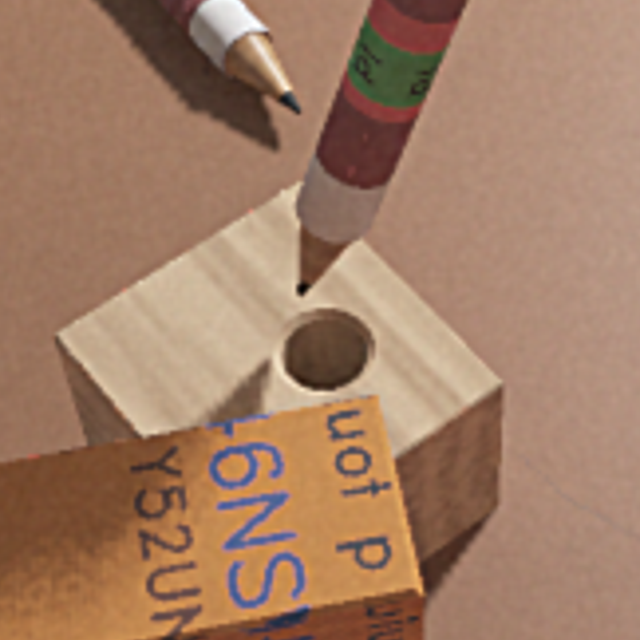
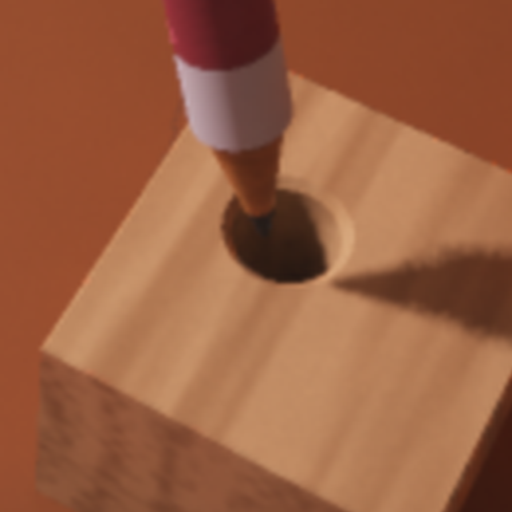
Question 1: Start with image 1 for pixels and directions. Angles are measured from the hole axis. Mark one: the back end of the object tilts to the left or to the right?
right
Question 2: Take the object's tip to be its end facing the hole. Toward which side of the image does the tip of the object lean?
Left
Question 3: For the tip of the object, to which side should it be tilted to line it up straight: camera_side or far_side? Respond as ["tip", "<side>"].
["tip", "far_side"]
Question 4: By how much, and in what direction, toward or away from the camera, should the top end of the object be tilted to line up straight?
4.5° toward the camera
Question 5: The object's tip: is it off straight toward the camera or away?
Toward, by 4.5°.
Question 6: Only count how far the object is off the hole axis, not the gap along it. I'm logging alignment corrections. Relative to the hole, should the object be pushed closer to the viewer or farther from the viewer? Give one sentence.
It should be pushed closer to the viewer.
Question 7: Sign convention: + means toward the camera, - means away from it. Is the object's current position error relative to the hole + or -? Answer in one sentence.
The error is -.
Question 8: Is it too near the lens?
No
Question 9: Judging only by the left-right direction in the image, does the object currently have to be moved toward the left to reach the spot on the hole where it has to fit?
No
